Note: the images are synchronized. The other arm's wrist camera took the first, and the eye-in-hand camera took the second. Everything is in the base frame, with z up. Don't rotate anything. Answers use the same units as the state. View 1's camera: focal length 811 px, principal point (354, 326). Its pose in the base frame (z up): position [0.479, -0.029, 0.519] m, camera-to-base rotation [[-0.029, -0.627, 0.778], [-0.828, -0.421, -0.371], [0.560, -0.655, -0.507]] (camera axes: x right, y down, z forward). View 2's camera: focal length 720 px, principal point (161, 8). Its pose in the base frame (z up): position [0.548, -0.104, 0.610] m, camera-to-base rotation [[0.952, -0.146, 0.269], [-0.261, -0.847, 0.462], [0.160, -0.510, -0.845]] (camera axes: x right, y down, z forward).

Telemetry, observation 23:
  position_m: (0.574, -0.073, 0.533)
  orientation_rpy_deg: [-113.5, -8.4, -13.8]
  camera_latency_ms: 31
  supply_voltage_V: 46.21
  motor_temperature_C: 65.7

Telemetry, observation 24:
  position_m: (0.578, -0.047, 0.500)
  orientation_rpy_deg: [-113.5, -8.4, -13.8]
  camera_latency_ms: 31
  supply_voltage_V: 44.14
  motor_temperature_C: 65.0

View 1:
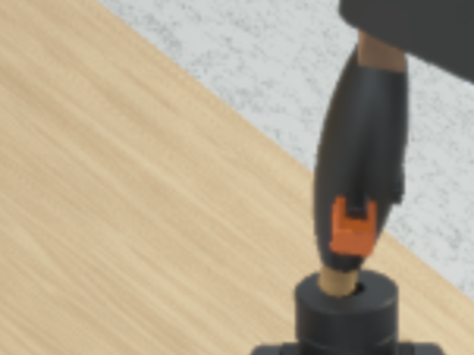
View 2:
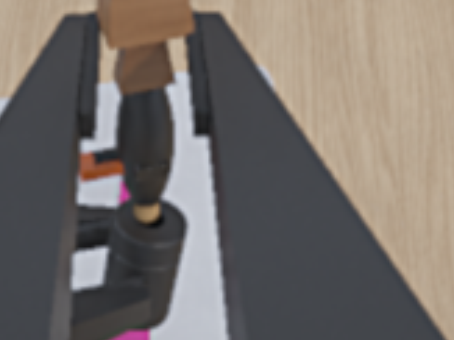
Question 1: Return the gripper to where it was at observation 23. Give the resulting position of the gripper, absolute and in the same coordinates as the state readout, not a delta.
(0.574, -0.073, 0.533)
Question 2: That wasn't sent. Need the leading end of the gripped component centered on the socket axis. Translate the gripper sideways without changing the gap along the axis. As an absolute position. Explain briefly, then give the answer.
Now at (0.578, -0.047, 0.500)
Move by (0.001, -0.001, 0.001)
x: 0.578 + 0.001 = 0.579
y: -0.047 - 0.001 = -0.048
z: 0.500 + 0.001 = 0.501
Final answer: (0.579, -0.048, 0.501)
